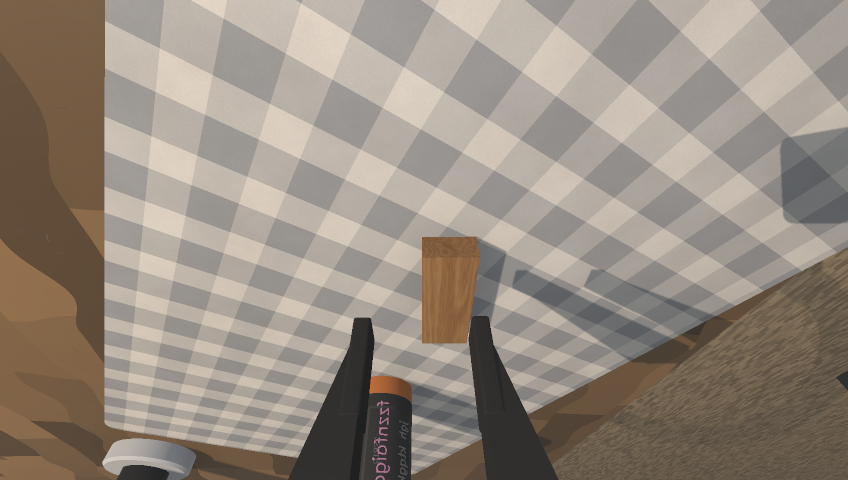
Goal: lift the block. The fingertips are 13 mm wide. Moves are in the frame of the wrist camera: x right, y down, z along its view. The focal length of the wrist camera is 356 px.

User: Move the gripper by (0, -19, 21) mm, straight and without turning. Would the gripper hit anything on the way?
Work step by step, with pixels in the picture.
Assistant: Path of the gripper's tip: (421, 328) to (421, 272)
Height above the table: 71 mm to 43 mm
Nothing is in the way.
Answer: No

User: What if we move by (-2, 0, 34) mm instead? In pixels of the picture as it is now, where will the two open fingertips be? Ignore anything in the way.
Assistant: (379, 311) and (456, 310)

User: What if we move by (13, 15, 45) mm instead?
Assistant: (410, 337) and (482, 336)

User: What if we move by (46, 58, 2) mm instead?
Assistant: (493, 478) and (588, 476)

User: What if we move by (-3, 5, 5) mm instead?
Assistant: (368, 338) and (461, 337)

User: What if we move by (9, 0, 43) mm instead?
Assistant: (404, 307) and (477, 307)

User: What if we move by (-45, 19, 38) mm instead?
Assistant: (292, 348) and (368, 347)

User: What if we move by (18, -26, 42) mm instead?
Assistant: (420, 256) and (494, 255)

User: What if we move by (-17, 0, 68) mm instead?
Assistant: (361, 299) and (425, 298)
